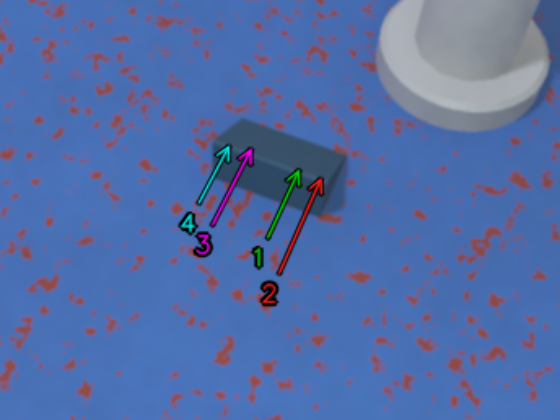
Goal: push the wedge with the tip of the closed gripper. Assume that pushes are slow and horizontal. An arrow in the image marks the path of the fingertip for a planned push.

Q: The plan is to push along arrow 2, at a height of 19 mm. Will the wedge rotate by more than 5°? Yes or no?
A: Yes

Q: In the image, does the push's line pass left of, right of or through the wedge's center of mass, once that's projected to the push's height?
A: Right of it

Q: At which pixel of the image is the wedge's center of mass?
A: (277, 164)

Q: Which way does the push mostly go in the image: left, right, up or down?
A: up

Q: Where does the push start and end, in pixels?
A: From (279, 273) to (320, 179)
